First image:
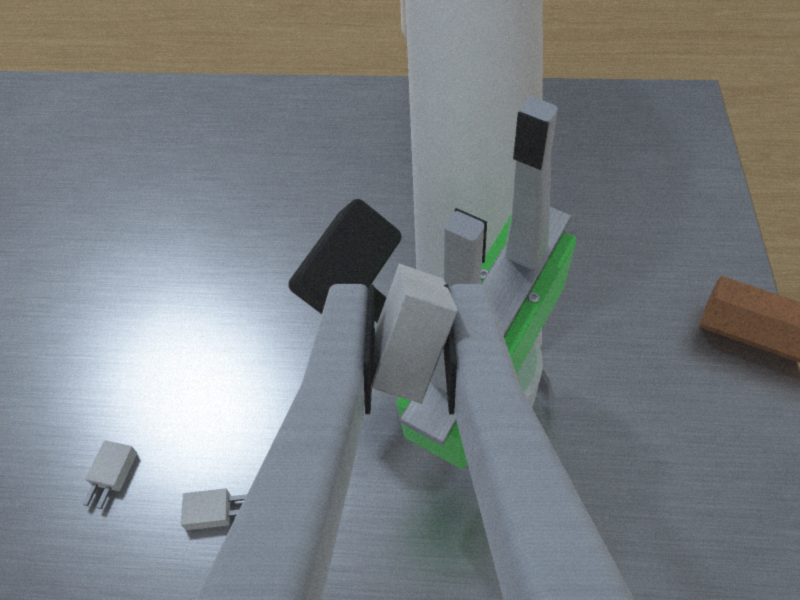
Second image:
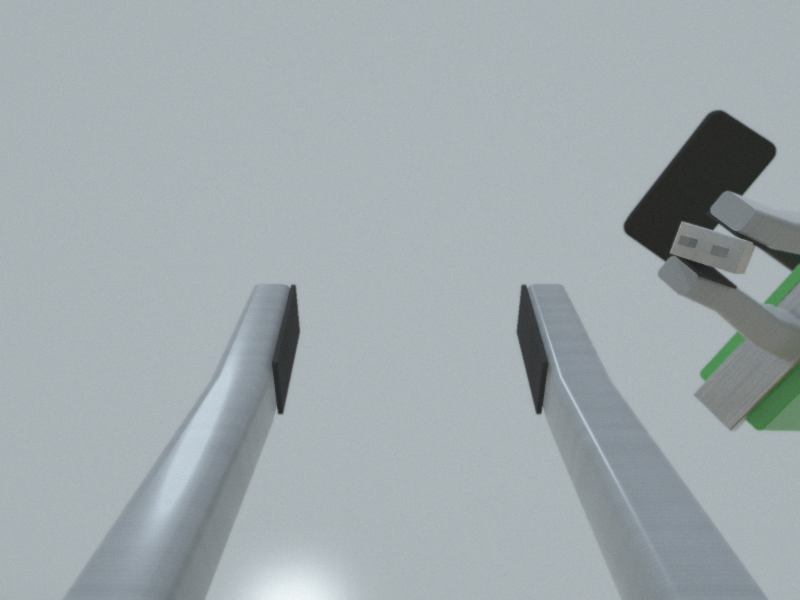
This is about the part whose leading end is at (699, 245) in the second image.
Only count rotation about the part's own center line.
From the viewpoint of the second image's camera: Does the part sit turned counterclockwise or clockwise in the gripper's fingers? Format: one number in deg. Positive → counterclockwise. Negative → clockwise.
+20
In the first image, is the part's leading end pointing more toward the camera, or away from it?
Away
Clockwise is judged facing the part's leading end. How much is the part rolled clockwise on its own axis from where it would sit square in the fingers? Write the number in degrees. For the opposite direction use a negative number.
-20
